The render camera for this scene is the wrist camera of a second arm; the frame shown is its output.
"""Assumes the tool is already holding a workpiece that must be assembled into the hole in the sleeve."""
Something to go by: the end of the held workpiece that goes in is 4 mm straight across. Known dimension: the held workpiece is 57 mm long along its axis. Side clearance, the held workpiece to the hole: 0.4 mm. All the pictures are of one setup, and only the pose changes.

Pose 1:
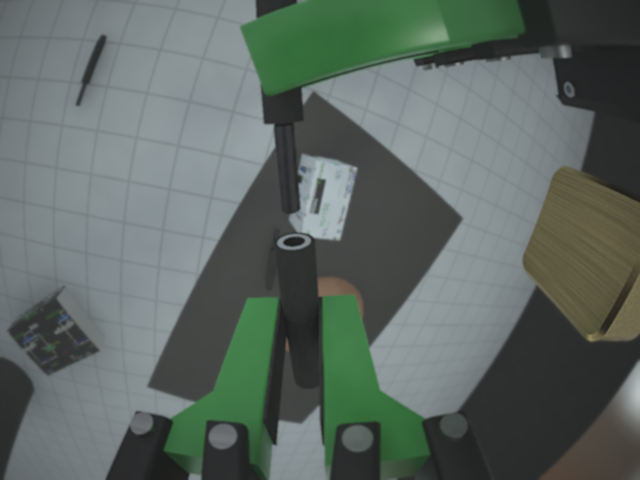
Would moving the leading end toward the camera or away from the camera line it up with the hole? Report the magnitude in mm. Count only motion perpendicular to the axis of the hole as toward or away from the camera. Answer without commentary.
0.0 mm

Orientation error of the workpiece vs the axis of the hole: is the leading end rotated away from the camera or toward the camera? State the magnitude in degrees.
0 degrees

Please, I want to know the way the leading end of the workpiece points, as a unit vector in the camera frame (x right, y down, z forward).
[0.05, 0.89, 0.46]

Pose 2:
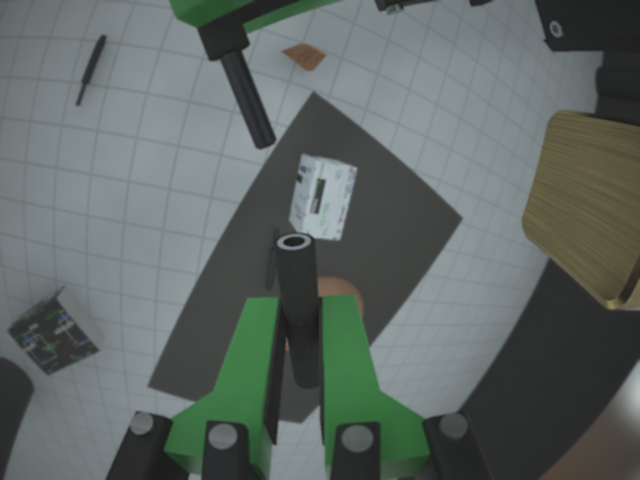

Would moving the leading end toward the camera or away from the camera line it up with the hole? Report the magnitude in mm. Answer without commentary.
away, 5.0 mm

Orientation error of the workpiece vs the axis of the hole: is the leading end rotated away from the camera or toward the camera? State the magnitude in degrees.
toward, 3 degrees

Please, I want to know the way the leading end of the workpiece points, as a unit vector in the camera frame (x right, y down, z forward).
[0.33, 0.84, 0.43]

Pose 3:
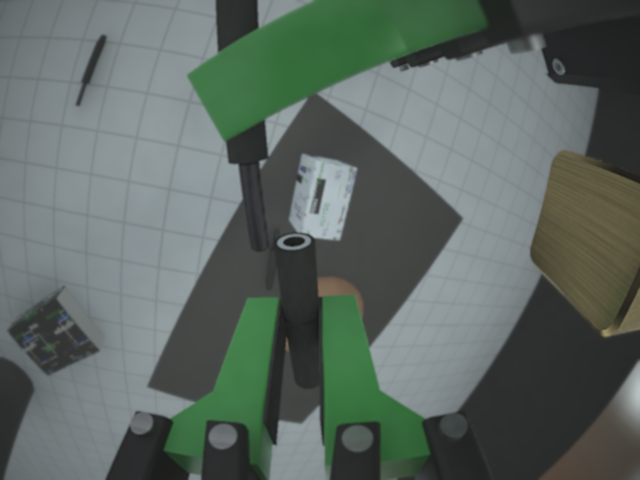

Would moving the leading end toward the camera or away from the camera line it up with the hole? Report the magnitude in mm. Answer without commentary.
away, 2.9 mm

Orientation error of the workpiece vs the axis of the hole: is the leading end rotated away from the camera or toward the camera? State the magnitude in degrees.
toward, 2 degrees

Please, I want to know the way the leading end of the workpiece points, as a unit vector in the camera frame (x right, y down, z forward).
[0.05, 0.91, 0.42]

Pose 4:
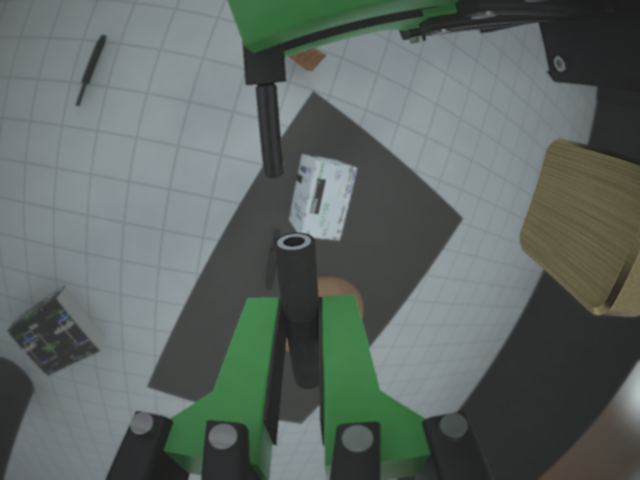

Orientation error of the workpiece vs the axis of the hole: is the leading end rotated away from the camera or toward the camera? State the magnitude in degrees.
away, 1 degree

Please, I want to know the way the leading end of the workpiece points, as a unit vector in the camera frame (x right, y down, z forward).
[0.05, 0.88, 0.47]

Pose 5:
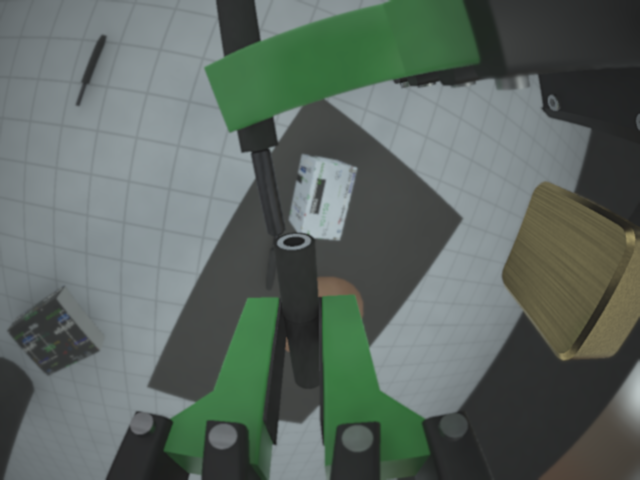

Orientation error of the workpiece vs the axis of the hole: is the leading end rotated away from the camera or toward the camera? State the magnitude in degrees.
toward, 4 degrees

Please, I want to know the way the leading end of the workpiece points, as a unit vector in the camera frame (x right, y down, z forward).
[0.15, 0.91, 0.40]

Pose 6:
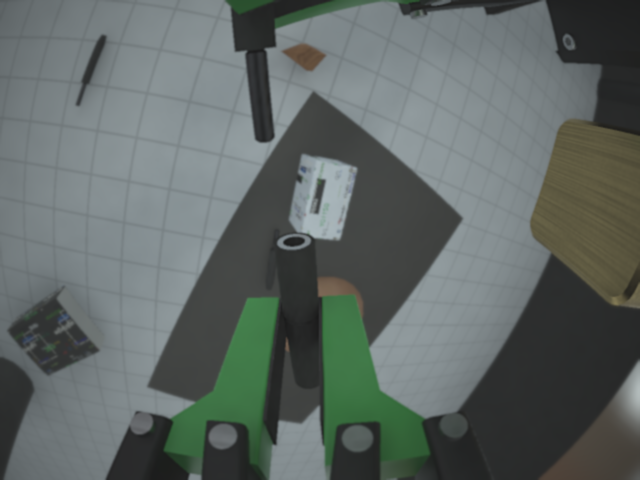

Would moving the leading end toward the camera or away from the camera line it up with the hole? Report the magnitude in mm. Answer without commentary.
toward, 2.7 mm

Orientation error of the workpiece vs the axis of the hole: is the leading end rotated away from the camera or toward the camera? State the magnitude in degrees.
away, 11 degrees

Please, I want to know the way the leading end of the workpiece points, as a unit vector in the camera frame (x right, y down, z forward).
[0.04, 0.79, 0.62]

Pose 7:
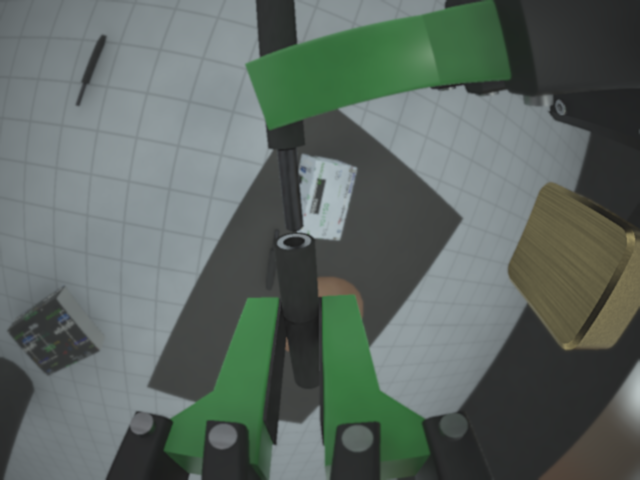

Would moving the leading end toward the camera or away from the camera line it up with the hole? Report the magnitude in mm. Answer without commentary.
toward, 2.4 mm

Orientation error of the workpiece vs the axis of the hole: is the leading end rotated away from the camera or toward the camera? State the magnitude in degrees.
toward, 2 degrees

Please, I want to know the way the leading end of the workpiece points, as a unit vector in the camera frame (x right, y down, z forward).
[0.06, 0.90, 0.43]

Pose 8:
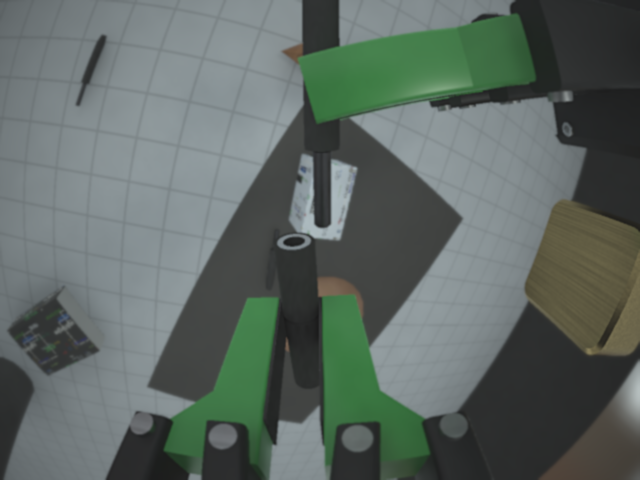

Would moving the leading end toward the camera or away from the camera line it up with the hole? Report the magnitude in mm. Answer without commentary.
toward, 6.5 mm

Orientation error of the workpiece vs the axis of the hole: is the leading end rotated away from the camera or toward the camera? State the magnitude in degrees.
0 degrees

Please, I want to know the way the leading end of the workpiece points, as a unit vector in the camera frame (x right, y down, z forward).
[0.01, 0.89, 0.46]
